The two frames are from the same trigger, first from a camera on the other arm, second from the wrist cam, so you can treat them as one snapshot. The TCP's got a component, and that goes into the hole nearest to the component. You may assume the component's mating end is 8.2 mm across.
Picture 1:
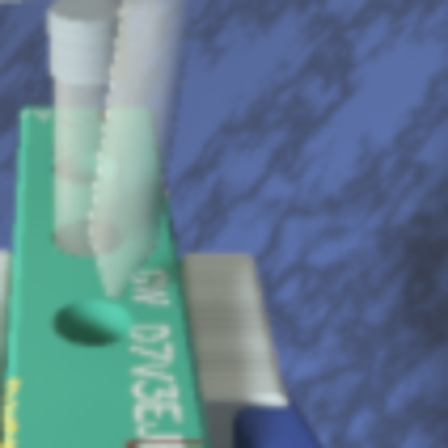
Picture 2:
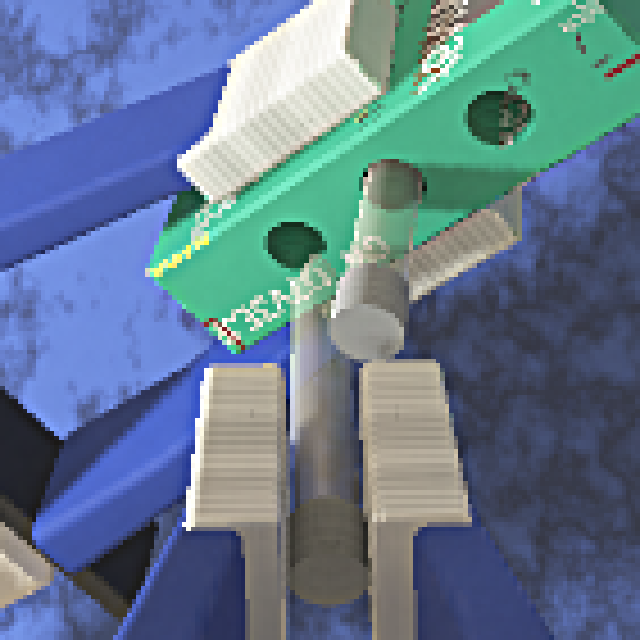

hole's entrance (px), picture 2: [296, 246]
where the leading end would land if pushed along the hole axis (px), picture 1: [114, 309]
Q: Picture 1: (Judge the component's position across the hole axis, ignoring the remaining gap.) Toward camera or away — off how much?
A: 2.8 mm away from the camera.
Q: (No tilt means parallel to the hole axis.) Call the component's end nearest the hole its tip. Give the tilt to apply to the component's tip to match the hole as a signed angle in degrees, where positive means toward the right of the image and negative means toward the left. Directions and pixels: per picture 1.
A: +8°
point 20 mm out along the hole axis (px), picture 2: [273, 334]
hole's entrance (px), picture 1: [92, 322]
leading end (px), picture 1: [114, 293]
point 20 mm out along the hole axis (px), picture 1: [93, 169]
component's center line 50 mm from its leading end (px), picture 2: [327, 527]
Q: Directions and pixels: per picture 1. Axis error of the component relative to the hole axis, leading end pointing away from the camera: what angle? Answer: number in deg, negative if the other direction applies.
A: -7
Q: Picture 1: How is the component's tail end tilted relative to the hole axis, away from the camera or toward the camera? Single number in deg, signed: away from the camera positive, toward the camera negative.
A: 7
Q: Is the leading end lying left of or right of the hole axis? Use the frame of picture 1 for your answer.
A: right
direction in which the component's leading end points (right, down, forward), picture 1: [-0.13, 0.97, 0.22]
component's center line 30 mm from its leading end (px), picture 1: [151, 52]
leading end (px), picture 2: [318, 258]
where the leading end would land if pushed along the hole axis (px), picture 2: [320, 249]
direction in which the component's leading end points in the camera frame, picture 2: [0.02, -0.56, 0.83]
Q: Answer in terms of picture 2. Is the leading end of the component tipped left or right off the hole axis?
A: left
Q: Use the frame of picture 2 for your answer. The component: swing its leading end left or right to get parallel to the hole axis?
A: right
